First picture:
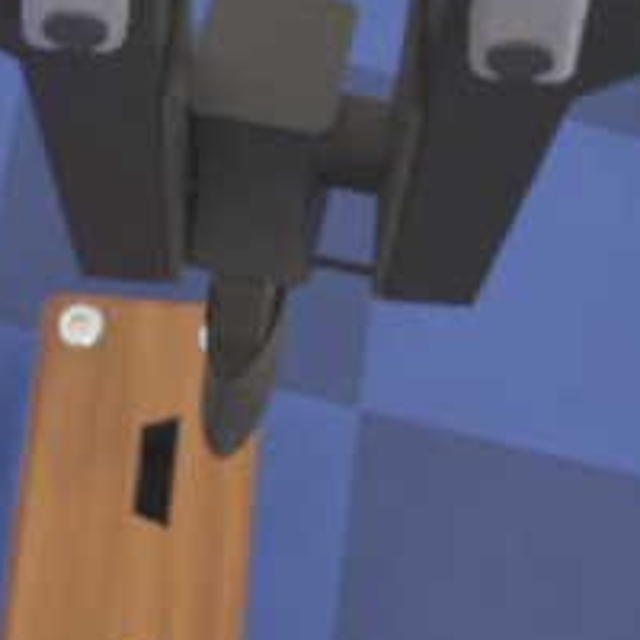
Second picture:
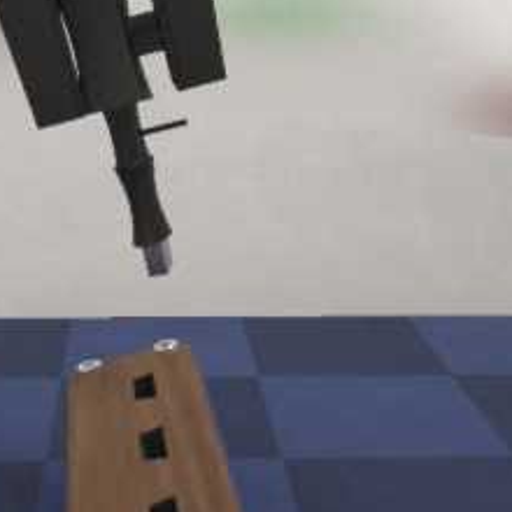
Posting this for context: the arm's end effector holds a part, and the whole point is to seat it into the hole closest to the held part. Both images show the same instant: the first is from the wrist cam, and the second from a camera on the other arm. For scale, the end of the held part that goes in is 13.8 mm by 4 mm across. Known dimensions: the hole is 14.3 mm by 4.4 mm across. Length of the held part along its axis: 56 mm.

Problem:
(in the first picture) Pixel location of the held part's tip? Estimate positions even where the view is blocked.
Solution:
(241, 388)
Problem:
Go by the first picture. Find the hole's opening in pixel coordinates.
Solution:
(155, 470)
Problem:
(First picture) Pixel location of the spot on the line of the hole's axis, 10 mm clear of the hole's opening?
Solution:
(153, 439)
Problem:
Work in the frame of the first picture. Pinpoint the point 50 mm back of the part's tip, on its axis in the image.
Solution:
(267, 98)
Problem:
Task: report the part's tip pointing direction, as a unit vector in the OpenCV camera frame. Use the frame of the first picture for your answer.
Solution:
[0.01, 0.50, 0.87]
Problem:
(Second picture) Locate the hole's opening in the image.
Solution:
(144, 386)
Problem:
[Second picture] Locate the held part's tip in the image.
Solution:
(161, 270)
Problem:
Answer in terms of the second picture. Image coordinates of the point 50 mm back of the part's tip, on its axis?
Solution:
(97, 15)
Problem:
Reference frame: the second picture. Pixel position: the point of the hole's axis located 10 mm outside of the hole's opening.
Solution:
(131, 342)
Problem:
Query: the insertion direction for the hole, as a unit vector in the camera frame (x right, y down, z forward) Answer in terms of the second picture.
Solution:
[0.24, 0.90, 0.37]
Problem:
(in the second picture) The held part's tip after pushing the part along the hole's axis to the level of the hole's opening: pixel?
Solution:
(188, 371)
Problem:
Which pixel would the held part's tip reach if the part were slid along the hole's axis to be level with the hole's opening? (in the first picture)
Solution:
(237, 460)
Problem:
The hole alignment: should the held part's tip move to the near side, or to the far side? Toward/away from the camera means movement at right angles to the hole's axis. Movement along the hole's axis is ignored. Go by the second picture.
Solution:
near side
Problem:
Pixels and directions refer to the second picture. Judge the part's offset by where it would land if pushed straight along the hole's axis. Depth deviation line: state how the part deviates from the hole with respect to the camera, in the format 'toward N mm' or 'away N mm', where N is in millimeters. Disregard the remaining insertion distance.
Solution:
away 2 mm
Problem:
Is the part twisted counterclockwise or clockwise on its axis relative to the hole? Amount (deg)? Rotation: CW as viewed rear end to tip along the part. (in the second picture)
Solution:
clockwise, 7.3 degrees
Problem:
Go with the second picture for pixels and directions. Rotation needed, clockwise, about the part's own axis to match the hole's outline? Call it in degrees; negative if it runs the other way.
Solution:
-7.3
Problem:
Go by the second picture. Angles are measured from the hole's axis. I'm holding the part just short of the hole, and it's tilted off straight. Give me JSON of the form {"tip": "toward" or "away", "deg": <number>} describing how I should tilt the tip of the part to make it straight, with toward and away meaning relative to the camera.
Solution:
{"tip": "away", "deg": 7.2}
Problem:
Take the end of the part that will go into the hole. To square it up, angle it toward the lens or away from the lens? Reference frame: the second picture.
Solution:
Away from the lens
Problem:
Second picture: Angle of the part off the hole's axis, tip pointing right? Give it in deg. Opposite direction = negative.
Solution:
-1.1
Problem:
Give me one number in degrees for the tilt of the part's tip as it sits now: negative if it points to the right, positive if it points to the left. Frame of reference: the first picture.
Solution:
+1.6°
